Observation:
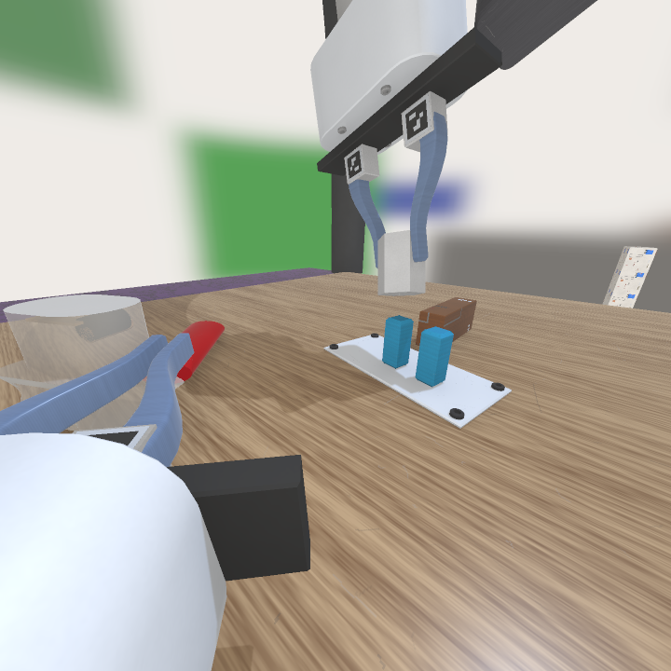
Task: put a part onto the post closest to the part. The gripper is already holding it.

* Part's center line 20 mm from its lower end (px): (400, 261)
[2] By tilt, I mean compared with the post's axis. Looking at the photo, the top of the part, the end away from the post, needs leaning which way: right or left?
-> right
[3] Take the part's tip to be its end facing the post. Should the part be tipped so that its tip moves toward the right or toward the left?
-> Its tip should move toward the left.
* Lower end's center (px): (400, 294)
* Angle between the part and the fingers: 8.8 degrees
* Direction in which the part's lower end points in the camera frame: [0.01, 1.00, 0.06]
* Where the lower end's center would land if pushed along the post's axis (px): (398, 316)
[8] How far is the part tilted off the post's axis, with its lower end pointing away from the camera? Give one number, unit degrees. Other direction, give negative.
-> -16.5
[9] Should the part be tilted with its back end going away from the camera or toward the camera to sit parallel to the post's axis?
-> Toward
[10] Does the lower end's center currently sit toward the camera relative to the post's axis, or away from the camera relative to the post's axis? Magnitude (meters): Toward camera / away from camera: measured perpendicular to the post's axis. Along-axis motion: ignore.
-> Can't tell exactly from this view: somewhere between 0.003 m toward and 0.007 m away. I'd look again from closer, or from another side.
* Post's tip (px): (399, 318)
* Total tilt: 17.5 degrees
